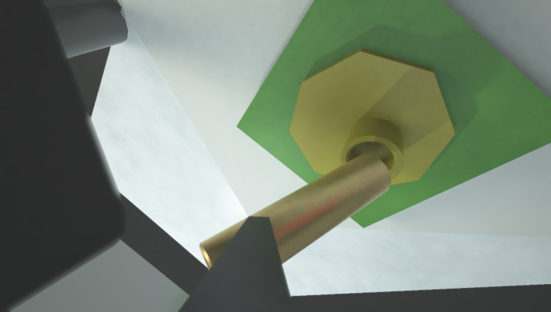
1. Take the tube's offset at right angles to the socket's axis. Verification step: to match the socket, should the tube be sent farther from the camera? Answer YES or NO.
YES

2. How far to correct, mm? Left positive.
1.9 mm

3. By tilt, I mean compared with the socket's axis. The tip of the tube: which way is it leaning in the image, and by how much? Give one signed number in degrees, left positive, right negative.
-32°
